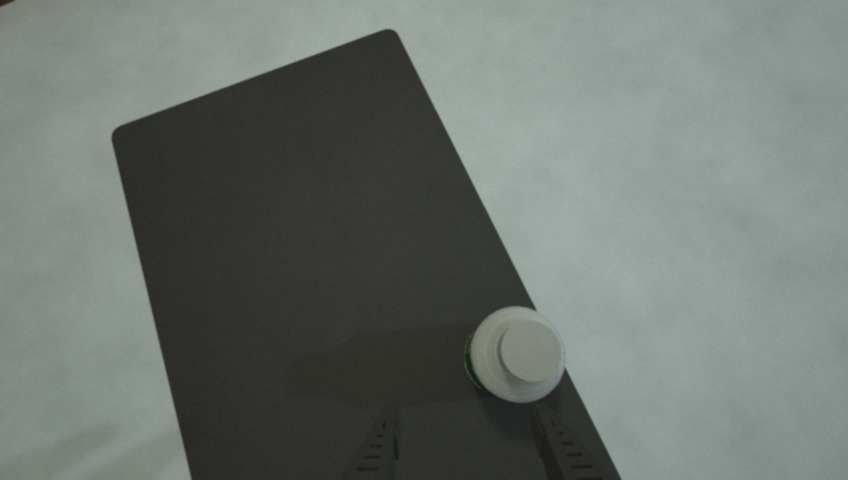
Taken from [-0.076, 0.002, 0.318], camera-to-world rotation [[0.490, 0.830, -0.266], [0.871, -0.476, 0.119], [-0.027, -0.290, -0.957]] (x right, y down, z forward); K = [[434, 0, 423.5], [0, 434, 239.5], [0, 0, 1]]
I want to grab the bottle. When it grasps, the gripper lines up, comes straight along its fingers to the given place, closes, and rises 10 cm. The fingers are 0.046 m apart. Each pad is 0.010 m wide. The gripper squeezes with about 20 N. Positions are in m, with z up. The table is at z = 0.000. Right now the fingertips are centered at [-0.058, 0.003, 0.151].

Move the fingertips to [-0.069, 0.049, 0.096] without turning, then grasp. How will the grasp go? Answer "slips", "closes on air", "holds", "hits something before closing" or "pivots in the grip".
holds
